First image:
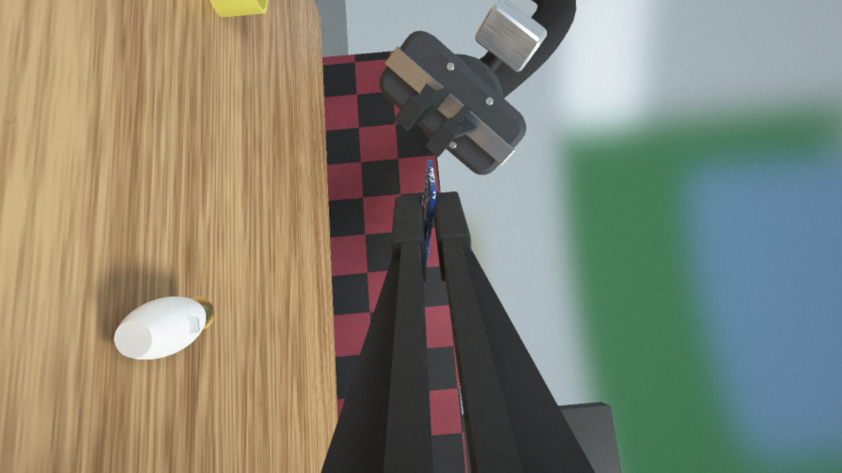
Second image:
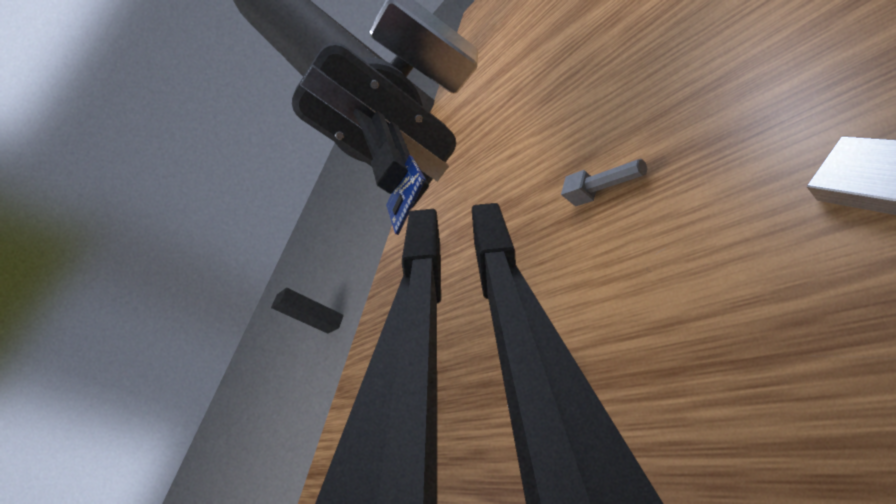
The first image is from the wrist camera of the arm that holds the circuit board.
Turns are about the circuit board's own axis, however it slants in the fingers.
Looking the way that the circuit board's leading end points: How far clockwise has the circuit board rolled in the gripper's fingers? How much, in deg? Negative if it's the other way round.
+11
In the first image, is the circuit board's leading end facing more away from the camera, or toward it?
away
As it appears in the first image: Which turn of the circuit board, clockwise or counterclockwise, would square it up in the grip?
counterclockwise
